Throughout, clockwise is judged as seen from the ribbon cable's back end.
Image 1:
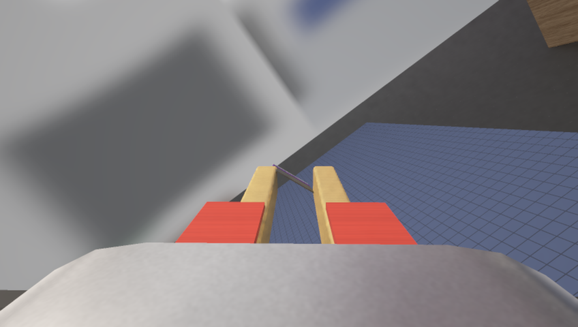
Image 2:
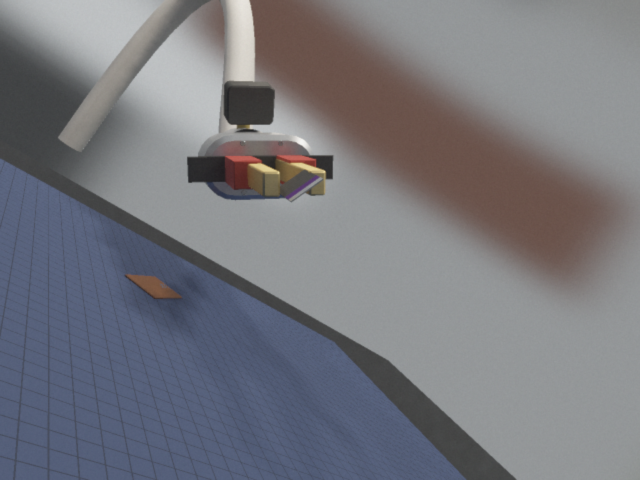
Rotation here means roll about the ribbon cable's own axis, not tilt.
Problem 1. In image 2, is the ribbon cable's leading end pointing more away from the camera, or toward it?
toward
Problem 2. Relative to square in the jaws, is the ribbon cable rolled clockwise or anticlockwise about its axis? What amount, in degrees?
31.4° clockwise
